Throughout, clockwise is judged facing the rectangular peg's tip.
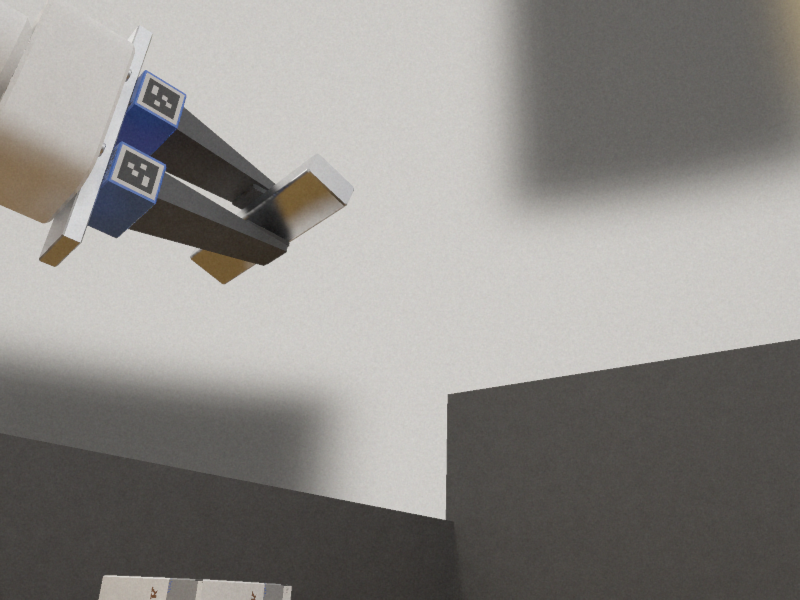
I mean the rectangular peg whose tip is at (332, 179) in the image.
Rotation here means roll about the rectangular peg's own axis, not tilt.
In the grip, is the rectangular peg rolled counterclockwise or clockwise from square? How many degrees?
16.3 deg clockwise
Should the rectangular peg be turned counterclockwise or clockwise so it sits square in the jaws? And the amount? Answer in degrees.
16.3 deg counterclockwise
